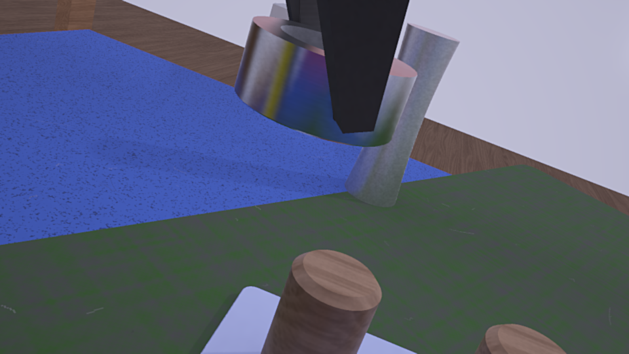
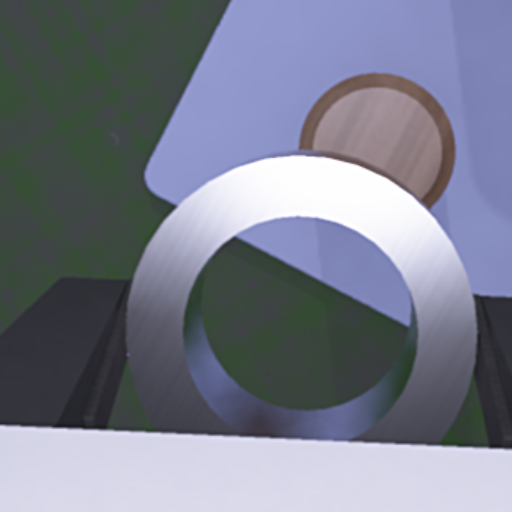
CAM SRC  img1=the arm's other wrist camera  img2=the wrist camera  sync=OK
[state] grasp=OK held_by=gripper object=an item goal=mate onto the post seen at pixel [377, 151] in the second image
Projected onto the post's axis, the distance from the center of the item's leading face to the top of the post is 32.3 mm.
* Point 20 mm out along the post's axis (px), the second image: (380, 161)

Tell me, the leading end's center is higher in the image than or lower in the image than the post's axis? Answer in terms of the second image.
Lower

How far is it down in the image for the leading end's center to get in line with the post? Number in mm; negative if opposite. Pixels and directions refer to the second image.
-14.8

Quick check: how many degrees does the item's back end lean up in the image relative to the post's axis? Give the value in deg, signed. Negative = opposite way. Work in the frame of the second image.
0

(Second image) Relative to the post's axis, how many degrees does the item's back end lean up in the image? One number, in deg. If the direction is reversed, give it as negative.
0

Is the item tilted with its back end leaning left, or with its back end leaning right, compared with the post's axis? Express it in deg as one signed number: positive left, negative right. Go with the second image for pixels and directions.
0
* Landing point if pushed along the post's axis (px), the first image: (270, 242)
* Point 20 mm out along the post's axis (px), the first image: (370, 194)
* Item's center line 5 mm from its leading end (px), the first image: (321, 88)
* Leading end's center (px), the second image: (305, 306)
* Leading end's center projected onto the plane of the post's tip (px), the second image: (314, 262)
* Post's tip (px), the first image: (339, 271)
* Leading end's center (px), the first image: (314, 111)

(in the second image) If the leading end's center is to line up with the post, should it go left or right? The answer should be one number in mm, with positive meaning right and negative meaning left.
8.3

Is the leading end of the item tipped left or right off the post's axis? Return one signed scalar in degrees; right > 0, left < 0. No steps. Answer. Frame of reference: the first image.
0

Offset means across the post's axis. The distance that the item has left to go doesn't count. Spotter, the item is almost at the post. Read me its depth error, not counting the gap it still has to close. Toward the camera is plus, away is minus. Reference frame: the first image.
-1.6 mm
